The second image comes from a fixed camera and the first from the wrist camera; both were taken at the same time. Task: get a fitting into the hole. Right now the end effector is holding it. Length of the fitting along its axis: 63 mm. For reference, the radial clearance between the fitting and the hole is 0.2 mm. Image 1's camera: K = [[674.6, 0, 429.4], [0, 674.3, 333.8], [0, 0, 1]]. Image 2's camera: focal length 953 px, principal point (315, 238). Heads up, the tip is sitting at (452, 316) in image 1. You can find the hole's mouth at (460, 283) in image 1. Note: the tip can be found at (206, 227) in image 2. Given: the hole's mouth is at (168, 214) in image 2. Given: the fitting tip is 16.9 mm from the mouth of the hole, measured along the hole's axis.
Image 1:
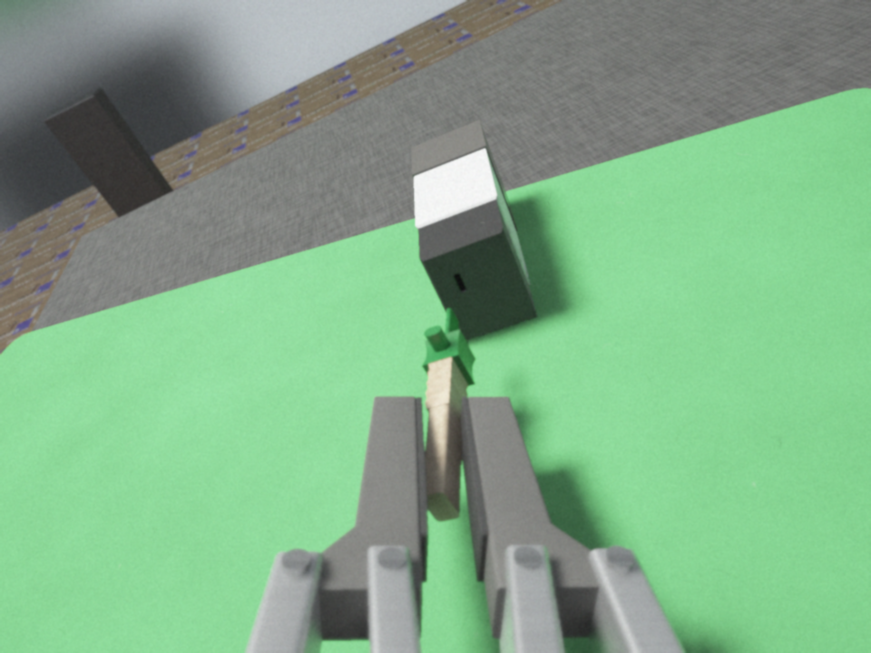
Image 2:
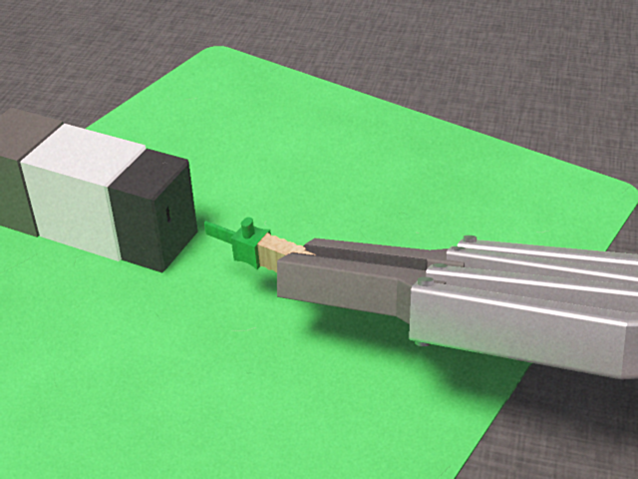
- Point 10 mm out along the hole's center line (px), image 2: (193, 221)
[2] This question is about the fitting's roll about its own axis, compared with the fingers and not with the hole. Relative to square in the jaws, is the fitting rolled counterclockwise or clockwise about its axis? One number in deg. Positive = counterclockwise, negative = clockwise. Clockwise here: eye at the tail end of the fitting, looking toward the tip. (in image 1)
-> 27
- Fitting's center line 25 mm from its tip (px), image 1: (448, 379)
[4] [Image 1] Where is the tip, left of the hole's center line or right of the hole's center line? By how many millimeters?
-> 3.1 mm left
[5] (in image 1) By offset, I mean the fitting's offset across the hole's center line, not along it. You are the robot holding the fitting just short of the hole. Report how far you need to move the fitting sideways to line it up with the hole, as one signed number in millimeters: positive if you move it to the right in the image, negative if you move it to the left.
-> +3.1 mm
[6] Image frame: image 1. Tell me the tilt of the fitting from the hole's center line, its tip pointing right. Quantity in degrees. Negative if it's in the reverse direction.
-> 6
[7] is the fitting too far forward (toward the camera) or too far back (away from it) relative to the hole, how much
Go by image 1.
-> too far forward, 0.8 mm
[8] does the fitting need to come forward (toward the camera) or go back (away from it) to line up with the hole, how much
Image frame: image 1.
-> back, 0.8 mm
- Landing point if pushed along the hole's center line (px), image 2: (164, 215)
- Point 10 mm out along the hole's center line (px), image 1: (462, 302)
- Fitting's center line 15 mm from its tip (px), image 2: (242, 241)
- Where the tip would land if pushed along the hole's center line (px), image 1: (449, 282)
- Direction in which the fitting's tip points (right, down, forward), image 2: [-0.86, -0.32, 0.40]
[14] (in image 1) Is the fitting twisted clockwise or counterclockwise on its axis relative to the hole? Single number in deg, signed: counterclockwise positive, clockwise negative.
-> 3
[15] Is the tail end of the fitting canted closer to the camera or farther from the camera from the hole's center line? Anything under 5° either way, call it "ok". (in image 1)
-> ok
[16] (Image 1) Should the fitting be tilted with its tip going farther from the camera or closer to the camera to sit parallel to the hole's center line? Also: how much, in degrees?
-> 1° farther
